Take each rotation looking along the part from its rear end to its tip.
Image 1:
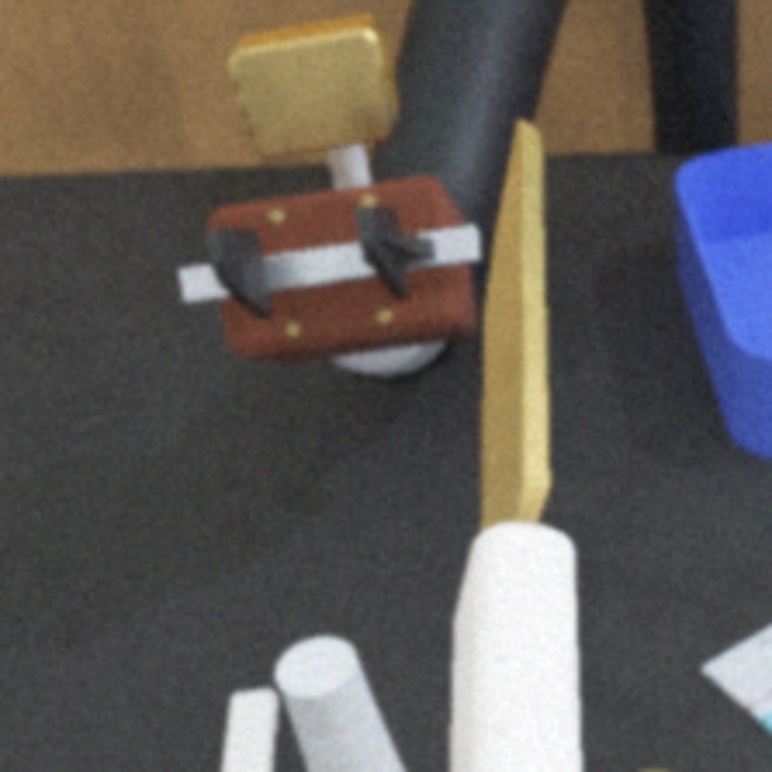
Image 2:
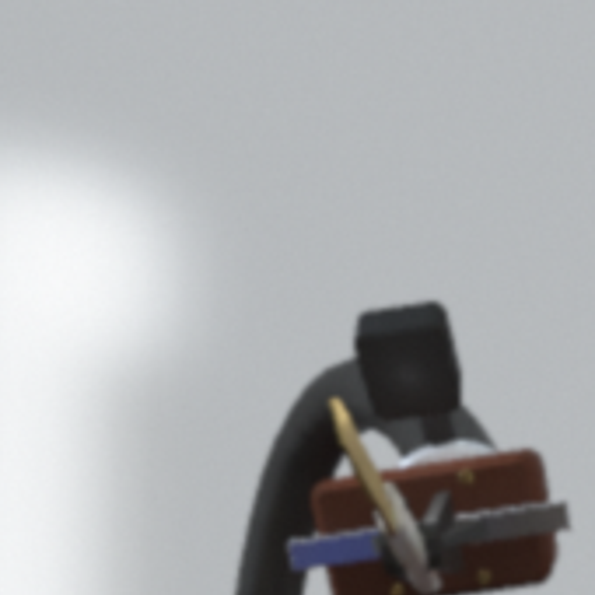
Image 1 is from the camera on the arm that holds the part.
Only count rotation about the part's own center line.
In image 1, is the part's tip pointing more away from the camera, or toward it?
Away
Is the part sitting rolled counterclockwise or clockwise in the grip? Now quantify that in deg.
10° clockwise
